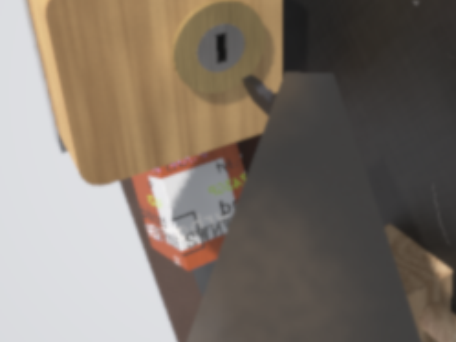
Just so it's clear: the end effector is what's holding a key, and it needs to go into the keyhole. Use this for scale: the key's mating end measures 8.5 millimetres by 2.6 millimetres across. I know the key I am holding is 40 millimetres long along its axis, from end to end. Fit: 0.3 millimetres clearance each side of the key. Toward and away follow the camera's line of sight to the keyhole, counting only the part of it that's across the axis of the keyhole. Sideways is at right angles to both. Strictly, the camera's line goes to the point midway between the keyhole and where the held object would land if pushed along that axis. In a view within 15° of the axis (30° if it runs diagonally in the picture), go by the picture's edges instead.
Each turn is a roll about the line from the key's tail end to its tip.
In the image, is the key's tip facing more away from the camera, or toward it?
away

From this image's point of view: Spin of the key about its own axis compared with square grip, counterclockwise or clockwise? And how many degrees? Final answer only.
13° counterclockwise
